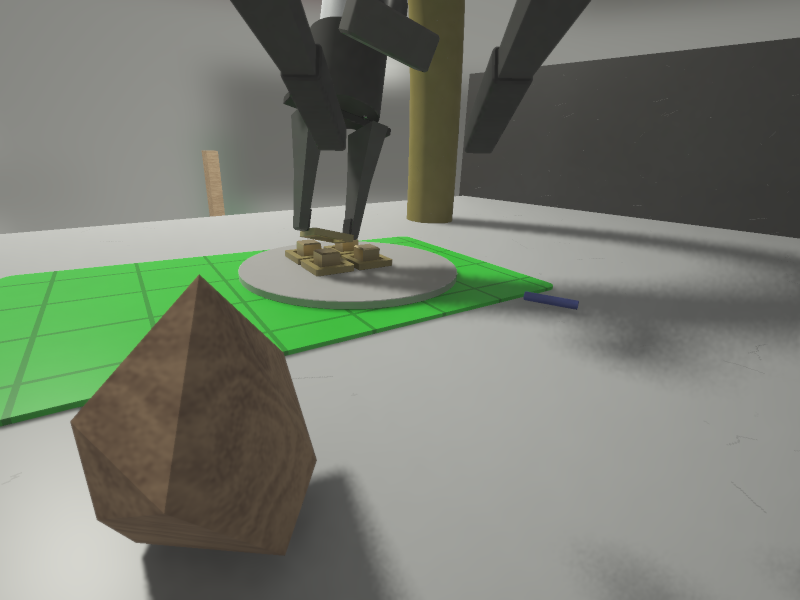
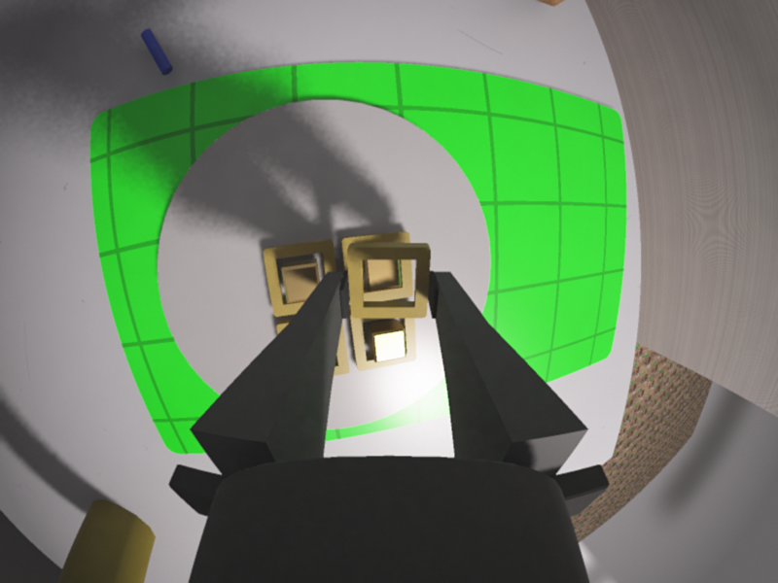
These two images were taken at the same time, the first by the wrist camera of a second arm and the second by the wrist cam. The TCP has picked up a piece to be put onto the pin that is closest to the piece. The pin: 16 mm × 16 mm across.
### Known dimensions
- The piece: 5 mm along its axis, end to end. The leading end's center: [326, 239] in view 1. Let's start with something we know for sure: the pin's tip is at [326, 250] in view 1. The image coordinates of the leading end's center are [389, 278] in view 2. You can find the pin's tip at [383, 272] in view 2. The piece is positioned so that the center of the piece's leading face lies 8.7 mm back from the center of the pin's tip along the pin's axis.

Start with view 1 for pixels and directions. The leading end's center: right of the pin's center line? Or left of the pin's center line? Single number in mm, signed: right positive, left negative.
0

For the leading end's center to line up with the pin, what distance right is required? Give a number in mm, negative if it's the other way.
0

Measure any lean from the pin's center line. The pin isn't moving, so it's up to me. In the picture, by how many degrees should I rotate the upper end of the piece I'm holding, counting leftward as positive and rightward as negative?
8°

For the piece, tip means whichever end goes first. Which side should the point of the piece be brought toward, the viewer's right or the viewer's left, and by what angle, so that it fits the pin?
The viewer's right, 8°

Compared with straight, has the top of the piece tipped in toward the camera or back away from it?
It has tipped 18 degrees back away from the camera.

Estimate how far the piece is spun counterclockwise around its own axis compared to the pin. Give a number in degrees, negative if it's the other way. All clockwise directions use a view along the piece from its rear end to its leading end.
-3

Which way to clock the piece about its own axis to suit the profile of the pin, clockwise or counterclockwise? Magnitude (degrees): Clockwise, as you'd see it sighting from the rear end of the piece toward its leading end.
Counterclockwise, 3°

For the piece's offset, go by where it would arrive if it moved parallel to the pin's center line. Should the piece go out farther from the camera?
No

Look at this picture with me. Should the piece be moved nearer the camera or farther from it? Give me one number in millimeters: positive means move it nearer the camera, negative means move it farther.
+1 mm
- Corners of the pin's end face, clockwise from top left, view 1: [315, 249], [330, 247], [338, 251], [322, 253]
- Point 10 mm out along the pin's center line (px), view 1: [326, 238]
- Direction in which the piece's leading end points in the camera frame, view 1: [-0.12, 0.99, 0.02]
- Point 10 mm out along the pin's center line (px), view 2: [389, 277]
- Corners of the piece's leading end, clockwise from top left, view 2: [348, 242], [429, 242], [425, 311], [352, 311]
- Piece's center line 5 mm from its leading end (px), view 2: [389, 284]
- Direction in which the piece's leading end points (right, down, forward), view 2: [0.00, -0.49, 0.87]
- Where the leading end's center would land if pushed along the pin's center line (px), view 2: [384, 274]
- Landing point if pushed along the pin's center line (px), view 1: [326, 250]

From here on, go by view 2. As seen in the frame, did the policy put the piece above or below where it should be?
Below

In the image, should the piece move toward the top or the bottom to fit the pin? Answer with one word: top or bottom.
top
